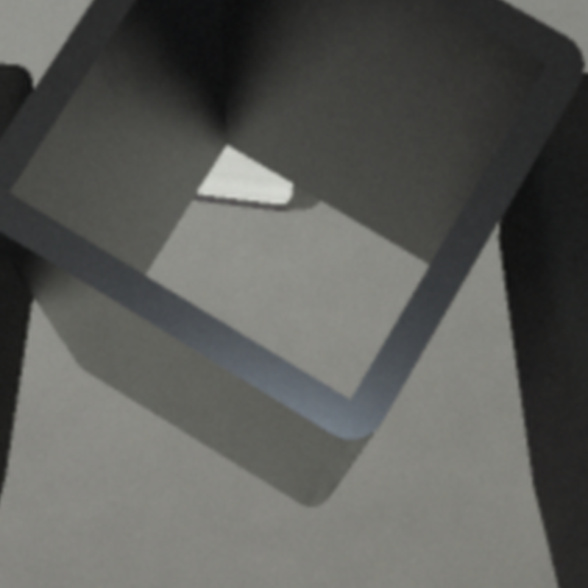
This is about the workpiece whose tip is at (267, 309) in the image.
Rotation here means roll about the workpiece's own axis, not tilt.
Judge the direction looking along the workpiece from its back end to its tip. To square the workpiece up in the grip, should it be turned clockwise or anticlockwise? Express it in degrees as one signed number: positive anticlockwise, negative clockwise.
30
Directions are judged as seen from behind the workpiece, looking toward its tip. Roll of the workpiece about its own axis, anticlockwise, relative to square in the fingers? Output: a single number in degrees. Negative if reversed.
-30
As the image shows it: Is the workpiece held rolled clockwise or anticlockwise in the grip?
Clockwise
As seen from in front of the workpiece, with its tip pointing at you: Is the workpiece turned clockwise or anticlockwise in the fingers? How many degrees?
30° anticlockwise
